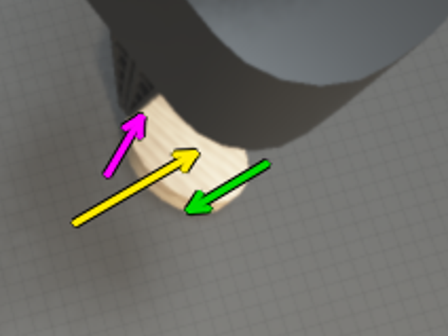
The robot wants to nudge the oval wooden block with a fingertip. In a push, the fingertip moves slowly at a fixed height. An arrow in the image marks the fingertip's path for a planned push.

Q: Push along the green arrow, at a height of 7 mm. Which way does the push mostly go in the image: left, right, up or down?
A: left

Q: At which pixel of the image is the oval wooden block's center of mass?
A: (183, 152)

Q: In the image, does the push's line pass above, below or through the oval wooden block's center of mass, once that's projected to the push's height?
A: Below it

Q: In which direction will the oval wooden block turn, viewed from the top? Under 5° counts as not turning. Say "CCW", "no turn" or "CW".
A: CW
